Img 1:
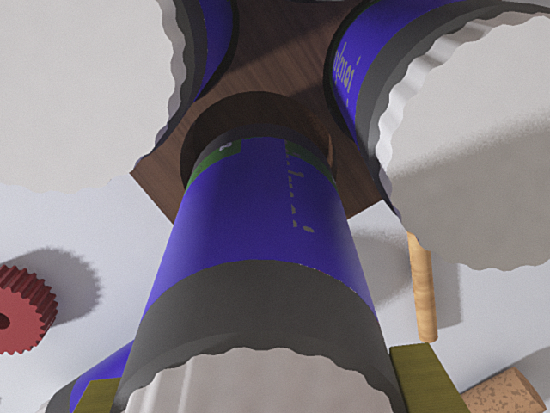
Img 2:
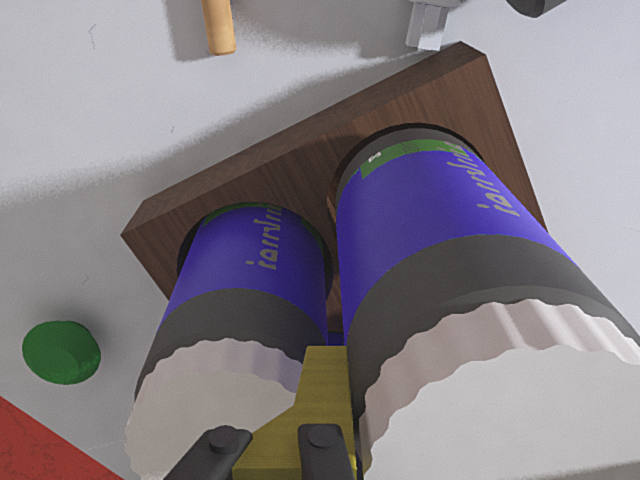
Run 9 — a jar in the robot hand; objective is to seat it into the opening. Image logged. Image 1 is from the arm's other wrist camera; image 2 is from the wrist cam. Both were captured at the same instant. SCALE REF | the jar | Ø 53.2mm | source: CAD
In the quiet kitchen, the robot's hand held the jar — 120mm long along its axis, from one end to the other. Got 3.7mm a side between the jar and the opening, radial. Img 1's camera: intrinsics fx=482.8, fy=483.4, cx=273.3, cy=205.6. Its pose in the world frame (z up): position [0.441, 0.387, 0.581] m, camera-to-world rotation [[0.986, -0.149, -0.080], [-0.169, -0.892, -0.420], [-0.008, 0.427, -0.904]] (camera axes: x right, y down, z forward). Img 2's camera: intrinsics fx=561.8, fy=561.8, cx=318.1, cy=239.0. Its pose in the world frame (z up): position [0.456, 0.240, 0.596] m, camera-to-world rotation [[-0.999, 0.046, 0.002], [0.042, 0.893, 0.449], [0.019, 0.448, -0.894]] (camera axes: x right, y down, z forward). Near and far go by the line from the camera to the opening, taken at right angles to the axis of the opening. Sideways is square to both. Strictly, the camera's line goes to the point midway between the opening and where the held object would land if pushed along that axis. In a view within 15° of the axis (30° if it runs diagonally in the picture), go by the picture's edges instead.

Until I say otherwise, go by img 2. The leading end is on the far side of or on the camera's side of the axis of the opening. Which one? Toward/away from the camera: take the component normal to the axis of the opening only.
Camera's side

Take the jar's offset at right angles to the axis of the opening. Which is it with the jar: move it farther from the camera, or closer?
Move it farther from the camera, 4.7 mm.

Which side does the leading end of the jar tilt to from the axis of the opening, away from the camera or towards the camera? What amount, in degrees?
2° away

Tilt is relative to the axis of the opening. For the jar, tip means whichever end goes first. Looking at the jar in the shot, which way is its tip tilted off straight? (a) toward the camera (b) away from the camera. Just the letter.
b

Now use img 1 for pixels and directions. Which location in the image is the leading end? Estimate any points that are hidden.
(262, 190)

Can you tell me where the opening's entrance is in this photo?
(258, 170)

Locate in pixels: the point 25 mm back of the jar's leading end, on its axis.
(261, 223)

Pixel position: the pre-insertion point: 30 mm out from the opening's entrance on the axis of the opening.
(255, 202)

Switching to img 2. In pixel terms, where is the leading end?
(411, 202)

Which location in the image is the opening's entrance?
(409, 204)

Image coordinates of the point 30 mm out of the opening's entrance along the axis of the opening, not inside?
(424, 241)

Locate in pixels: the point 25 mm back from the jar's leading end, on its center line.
(423, 232)

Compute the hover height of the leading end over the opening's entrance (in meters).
0.0098

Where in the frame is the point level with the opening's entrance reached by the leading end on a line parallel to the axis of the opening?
(407, 192)

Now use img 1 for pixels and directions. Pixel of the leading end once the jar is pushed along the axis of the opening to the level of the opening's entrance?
(263, 180)
